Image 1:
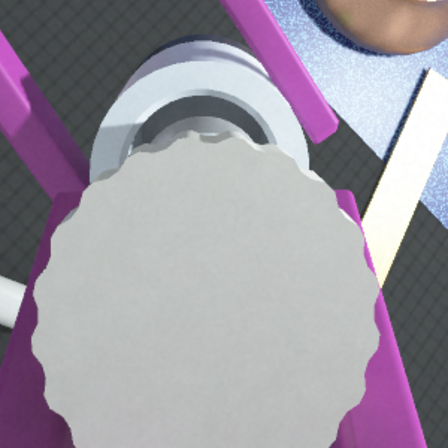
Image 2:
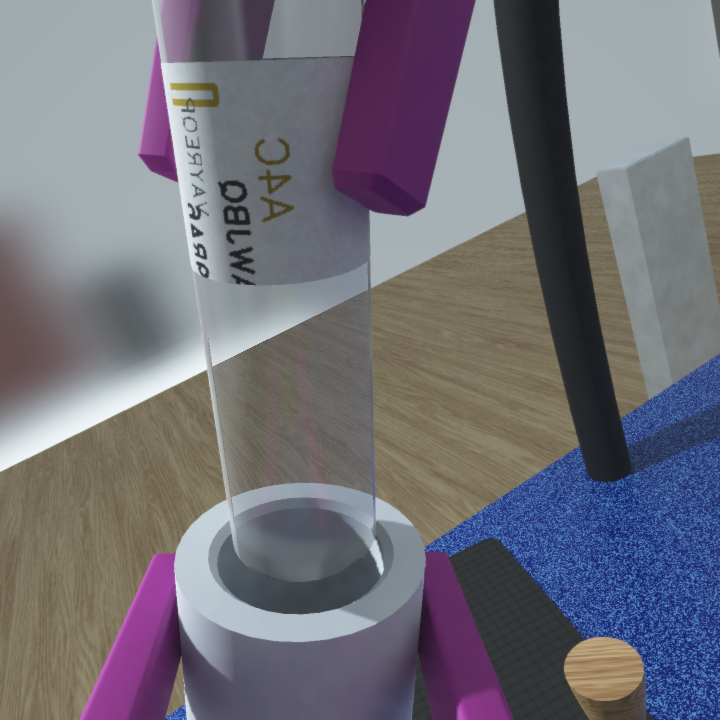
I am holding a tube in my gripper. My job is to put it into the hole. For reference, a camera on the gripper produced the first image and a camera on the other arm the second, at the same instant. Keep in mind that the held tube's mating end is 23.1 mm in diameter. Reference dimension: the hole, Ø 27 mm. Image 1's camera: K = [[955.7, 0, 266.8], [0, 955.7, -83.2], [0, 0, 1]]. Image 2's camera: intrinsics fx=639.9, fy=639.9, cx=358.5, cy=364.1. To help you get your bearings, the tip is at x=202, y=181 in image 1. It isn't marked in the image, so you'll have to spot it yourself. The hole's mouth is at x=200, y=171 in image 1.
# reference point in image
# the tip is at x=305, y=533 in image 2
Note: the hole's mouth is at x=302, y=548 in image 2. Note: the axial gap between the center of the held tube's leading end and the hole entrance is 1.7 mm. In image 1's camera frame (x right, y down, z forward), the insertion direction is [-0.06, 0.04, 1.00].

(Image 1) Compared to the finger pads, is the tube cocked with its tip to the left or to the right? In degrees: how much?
1 deg left
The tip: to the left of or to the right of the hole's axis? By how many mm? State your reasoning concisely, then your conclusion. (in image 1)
Tip at x=202, y=181, hole at x=200, y=171
Gap along the axis ≈ 1.7 mm
Pushed straight in, it lands at x=202, y=179
Its miss has a component of 1.8 px to the right
Scale that way ≈ 5.53 px/mm
Offset = 1.8 / 5.53 = 0.3 mm
Answer: 0.3 mm right
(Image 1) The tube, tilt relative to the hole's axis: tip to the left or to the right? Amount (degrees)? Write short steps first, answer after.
Tip at x=202, y=181
50 mm back along its center line: x=204, y=227
If it were straight, that would be at x=199, y=272
The difference has a component of 4.4 px to the right
At about 7.85 px/mm, that's 4.4 / 7.85 = 0.6 mm
Its tail end leans asin(0.6 / 50) = 1° that way, so its tip points to the left
Answer: 1 deg left
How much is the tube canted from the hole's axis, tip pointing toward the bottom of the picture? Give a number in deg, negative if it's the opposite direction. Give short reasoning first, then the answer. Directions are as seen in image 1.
Tip at x=202, y=181
50 mm back along its center line: x=204, y=227
If it were straight, that would be at x=199, y=272
The difference has a component of 44.0 px toward the top of the picture
At about 7.95 px/mm, that's 44.0 / 7.95 = 5.5 mm
Its tail end leans asin(5.5 / 50) = 6° that way, so its tip points toward the bottom of the picture
Answer: 6
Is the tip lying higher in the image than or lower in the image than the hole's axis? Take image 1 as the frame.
Lower
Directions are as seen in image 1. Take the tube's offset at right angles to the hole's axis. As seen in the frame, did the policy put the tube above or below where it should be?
Below
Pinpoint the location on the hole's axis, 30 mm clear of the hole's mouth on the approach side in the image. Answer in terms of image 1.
x=198, y=215
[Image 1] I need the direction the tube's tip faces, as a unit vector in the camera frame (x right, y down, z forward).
[-0.07, 0.15, 0.99]
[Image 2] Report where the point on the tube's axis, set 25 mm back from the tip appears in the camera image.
x=294, y=399
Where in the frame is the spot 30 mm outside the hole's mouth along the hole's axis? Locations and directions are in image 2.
x=302, y=375
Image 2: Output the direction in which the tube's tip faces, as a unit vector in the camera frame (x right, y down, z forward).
[0.03, 0.90, 0.44]
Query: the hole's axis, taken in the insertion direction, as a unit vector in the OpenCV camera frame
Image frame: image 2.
[-0.04, 0.93, 0.36]
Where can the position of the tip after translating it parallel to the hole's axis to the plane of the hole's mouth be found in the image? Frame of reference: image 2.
x=305, y=542
